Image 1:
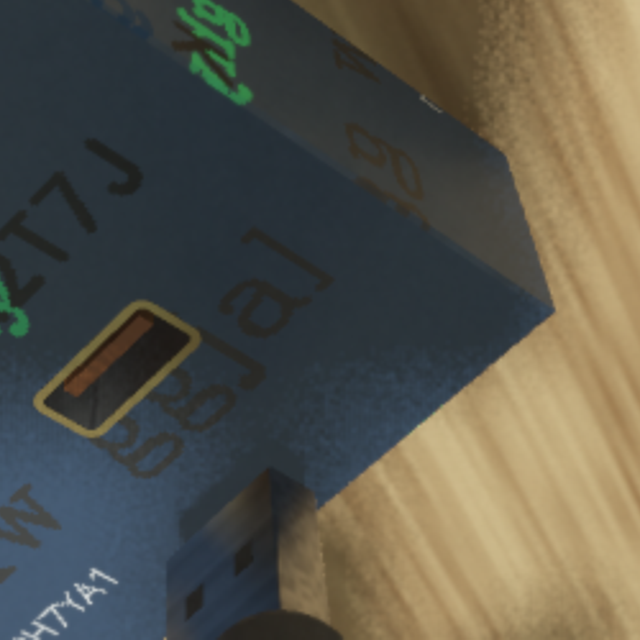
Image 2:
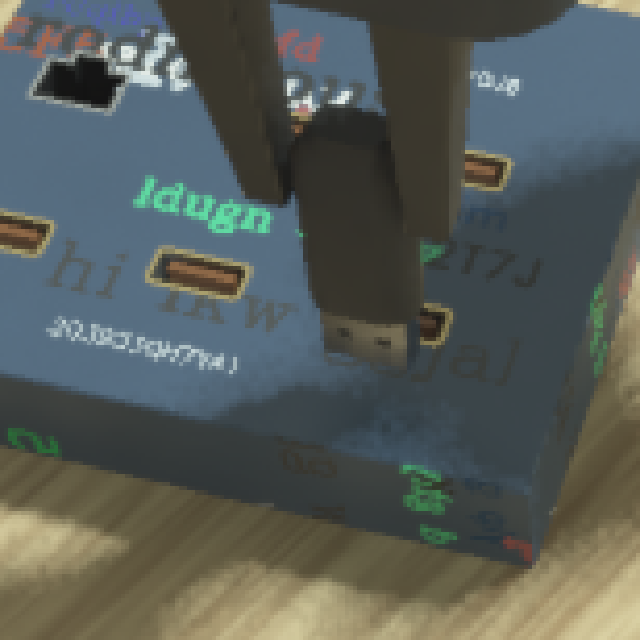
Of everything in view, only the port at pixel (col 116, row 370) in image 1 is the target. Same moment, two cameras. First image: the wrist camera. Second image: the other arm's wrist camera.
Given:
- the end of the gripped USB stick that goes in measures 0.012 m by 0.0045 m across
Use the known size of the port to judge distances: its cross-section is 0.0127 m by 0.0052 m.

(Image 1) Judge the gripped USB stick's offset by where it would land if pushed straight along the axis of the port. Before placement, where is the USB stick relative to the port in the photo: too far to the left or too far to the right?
It's too far to the right.

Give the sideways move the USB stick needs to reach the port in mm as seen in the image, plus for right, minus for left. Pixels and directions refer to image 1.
-10 mm

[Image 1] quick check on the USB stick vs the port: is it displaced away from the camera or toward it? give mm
away from the camera, 6 mm

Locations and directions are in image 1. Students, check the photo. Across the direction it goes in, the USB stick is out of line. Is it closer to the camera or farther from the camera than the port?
Farther

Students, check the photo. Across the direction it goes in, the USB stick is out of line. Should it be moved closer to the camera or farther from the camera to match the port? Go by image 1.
Closer

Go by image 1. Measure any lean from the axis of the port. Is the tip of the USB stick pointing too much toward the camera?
No
